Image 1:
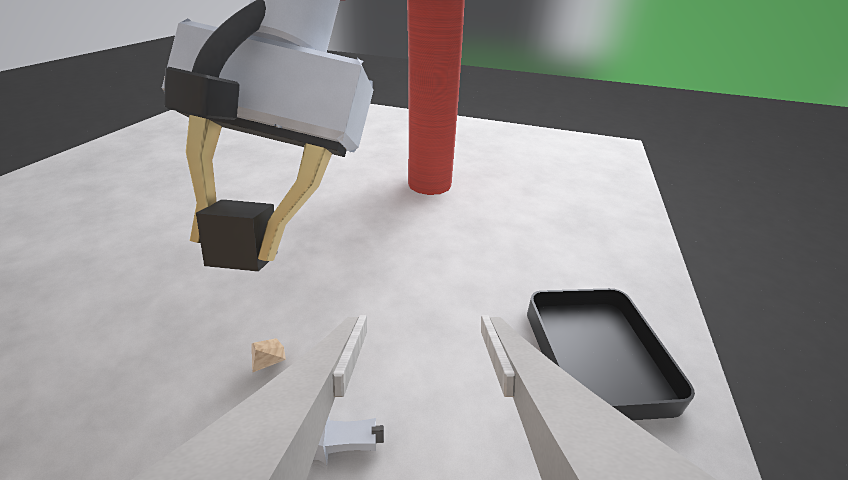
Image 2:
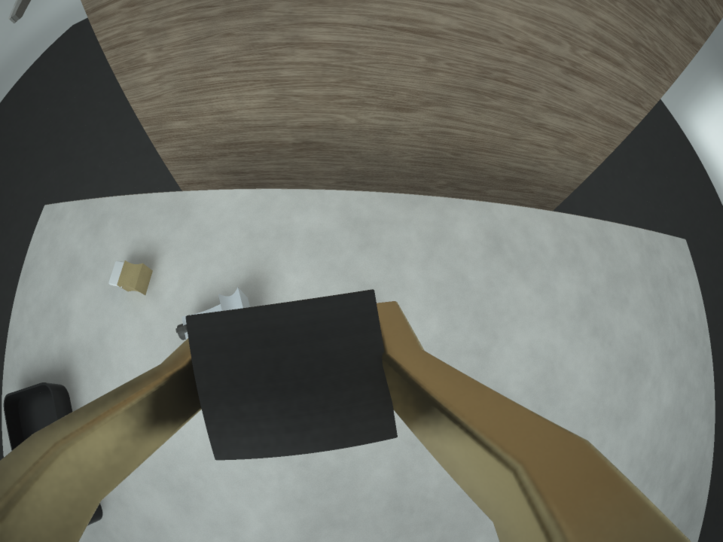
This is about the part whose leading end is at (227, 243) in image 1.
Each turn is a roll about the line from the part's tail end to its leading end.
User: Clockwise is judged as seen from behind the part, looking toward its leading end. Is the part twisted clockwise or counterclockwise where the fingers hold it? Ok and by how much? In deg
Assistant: 8.5 degrees clockwise
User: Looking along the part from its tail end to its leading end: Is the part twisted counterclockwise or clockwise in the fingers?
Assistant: Clockwise
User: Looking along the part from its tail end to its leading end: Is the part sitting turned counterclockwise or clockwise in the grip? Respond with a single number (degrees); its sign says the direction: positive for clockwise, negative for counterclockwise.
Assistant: +8.5
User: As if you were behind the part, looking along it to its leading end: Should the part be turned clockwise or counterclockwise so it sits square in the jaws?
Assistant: Counterclockwise
